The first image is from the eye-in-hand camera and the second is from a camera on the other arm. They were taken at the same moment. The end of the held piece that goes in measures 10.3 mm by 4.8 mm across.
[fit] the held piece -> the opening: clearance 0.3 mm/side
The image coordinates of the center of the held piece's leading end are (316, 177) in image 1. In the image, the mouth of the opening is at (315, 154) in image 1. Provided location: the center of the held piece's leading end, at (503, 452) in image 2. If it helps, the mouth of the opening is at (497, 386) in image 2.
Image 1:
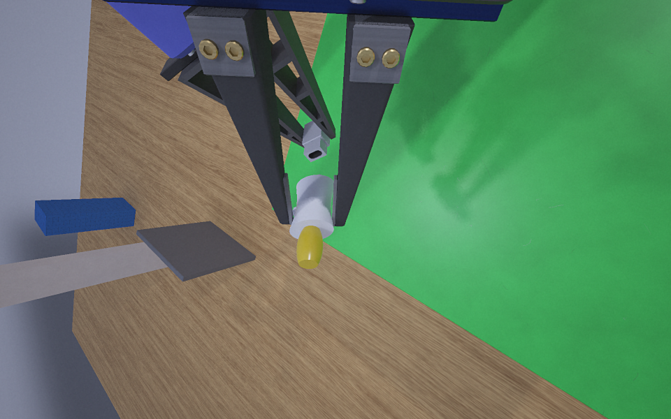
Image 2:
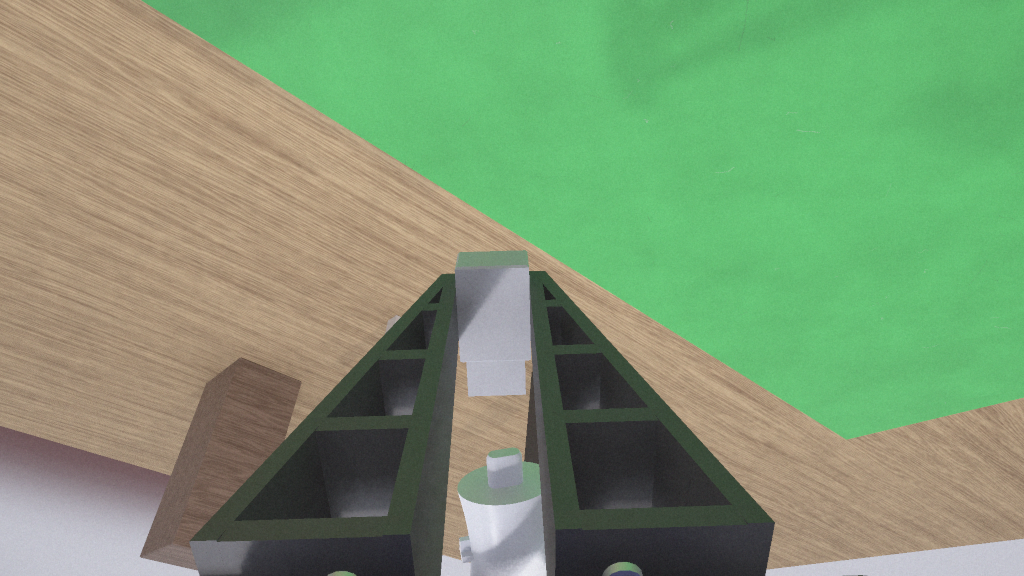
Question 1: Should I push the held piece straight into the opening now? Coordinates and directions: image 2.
No. Tilt the held piece's rear end 4° further from the camera, pivoting on its tip. Roll it 11° anticlockwise, as seen from its rear end. Move the held piece 1.1 mm to the left and 2.1 mm nearer to the camera. Then slide it straight in.
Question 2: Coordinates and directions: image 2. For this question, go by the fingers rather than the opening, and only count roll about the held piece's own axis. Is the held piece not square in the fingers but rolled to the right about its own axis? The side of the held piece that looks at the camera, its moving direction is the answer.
No
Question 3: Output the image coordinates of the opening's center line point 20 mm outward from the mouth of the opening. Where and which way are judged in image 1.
(313, 173)
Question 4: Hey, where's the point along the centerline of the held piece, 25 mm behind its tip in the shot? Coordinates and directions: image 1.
(314, 202)
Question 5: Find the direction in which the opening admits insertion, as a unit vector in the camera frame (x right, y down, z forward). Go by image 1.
[0.01, -0.81, 0.59]
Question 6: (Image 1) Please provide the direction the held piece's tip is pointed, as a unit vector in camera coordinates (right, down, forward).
[0.02, -0.76, 0.65]
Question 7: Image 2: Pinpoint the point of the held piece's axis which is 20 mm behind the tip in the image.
(508, 512)
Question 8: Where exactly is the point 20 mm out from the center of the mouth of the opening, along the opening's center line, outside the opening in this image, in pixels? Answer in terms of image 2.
(499, 448)
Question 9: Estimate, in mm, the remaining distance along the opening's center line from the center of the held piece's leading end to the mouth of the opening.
22.8 mm
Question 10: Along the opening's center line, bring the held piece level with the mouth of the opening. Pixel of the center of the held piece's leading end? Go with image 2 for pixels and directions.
(501, 382)
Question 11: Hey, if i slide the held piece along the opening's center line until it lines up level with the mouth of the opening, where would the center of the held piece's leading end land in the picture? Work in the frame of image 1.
(317, 155)
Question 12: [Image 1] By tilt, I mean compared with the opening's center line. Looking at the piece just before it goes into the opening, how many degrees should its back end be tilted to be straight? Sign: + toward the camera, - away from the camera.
-4°
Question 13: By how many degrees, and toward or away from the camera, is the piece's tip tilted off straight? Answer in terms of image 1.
4 degrees, away from the camera.
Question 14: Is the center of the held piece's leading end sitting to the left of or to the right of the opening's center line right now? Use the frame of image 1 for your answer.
Right
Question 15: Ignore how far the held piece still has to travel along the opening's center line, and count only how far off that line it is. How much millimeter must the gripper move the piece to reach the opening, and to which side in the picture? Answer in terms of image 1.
2.2 mm to the left
